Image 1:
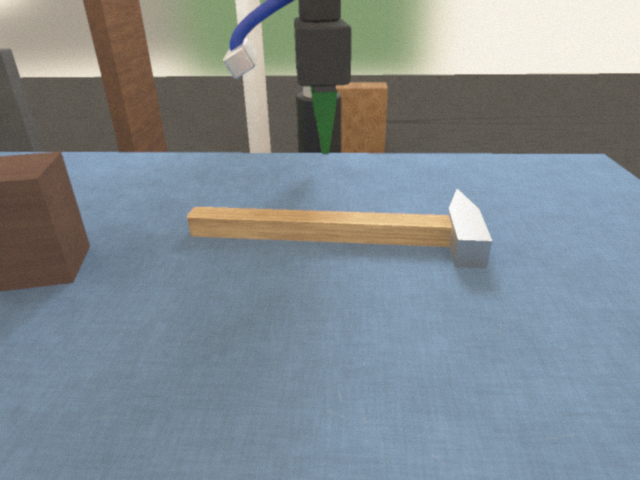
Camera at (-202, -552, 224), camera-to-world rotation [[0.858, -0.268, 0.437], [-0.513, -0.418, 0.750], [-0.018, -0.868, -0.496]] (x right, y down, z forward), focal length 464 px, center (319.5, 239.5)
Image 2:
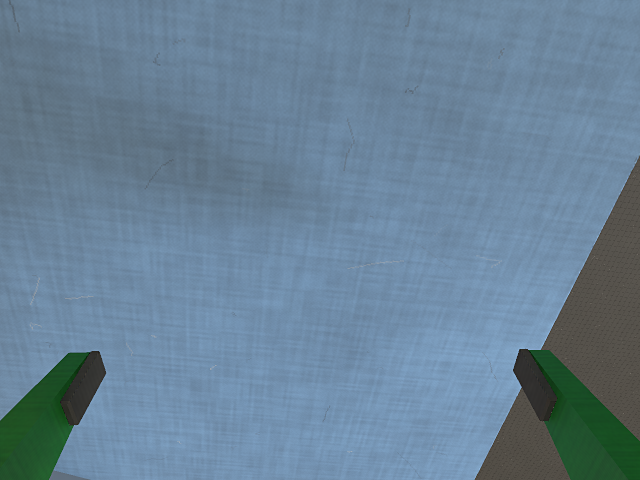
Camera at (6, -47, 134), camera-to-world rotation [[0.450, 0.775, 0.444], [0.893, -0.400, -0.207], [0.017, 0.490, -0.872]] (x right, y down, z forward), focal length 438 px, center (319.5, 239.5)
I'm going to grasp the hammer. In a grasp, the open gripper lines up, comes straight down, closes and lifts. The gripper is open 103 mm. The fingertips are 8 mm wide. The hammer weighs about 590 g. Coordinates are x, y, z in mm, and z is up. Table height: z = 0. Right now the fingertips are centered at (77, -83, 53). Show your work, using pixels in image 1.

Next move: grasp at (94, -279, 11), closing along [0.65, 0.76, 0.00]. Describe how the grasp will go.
Open fingertips: (447, 260) and (441, 207)
Their height above the table: 11 mm
Way in: clear.
The fingers overlap it by 15 mm from their tips.
Width at the pads: 24 mm
Once gripped, the pads press on it head-on.
Weight: about 590 g
Center of mass: (444, 229), 3 mm horizontally from the middle of where it's gripped
The pads can hold that.
Answer: It's held firmly, and lifts cleanly.
